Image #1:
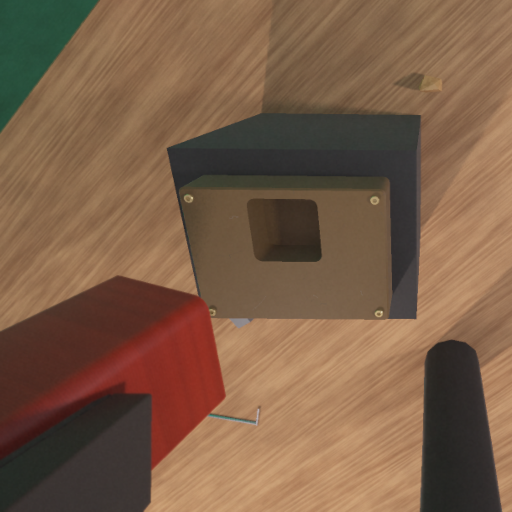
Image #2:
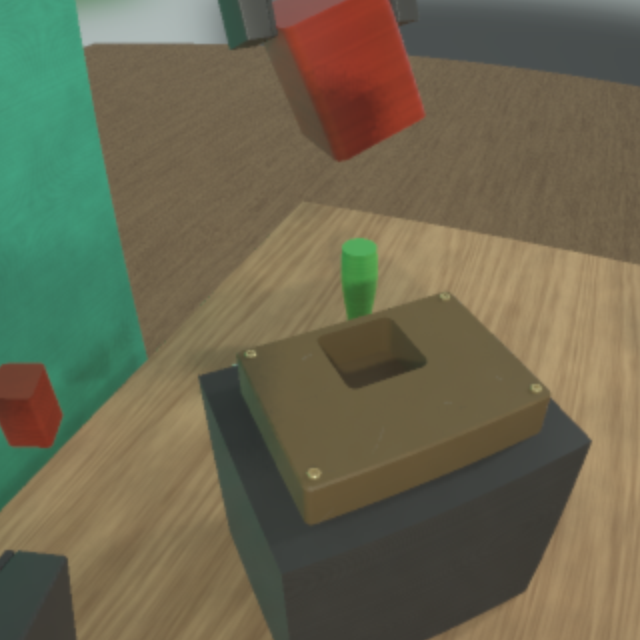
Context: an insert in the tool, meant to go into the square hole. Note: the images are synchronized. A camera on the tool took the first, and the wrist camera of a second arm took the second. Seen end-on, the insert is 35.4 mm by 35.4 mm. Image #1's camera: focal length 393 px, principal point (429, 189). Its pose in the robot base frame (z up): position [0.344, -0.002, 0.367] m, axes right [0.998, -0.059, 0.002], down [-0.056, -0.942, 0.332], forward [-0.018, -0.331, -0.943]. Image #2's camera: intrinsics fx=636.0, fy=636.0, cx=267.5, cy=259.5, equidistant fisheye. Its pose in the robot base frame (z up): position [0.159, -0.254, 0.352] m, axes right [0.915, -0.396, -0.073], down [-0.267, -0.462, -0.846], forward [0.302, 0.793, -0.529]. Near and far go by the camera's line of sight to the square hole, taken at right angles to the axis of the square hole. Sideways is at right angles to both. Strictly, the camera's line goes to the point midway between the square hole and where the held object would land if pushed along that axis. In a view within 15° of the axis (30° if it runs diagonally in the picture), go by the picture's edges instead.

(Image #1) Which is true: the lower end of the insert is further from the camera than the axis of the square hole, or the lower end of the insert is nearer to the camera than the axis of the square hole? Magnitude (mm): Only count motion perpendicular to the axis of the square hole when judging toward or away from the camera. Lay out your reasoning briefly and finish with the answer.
Image #1: leading end at (169, 338), square hole at (285, 231)
Image #2: leading end at (361, 122), square hole at (371, 350)
Let g be the gap along the axis, d the offset away from image #1's camera, and s the offset to the right in image #1
s ≈ -6.7 mm
In image #1 it looks 42.2 mm out along the axis: 0.53 g + 0.85 d + 0.02 s = 42.2
In image #2 it looks 77.4 mm out along the axis: 0.76 g - 0.63 d - 0.15 s = 77.4
Solving: g = 93.5 mm, d = -8.5 mm
Answer: nearer, 8.5 mm

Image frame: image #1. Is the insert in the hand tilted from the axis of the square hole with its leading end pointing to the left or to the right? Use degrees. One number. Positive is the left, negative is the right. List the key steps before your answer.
Leading end at (169, 338)
30 mm back along its center line: (41, 427)
If it were straight, that would be at (80, 436)
The difference has a component of 37.7 px to the left
At about 5.01 px/mm, that's 37.7 / 5.01 = 7.5 mm
Its tail end leans asin(7.5 / 30) = 14° that way, so its leading end points to the right
Answer: -14

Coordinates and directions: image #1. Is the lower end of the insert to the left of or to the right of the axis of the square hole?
left

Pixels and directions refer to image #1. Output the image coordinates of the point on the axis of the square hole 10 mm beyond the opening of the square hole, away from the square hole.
(278, 239)

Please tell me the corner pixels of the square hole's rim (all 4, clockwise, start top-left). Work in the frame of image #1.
(245, 198), (316, 199), (322, 262), (255, 261)

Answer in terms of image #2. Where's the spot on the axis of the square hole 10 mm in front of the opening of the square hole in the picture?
(371, 331)

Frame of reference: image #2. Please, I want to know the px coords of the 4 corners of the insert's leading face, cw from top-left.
(298, 131), (379, 88), (430, 114), (339, 164)

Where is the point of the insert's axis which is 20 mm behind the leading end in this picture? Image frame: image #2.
(342, 72)

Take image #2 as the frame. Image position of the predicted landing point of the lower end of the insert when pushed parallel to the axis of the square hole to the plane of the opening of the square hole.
(360, 335)

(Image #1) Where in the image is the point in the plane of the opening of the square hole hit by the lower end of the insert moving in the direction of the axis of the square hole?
(283, 212)

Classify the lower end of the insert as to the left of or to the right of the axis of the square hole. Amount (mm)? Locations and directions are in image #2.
left, 4.5 mm

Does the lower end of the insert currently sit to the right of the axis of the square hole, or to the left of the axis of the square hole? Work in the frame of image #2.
left

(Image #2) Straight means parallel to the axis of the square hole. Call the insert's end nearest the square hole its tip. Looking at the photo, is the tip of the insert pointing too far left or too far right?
It's pointing too far right.

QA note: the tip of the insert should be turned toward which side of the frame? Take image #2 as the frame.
Left
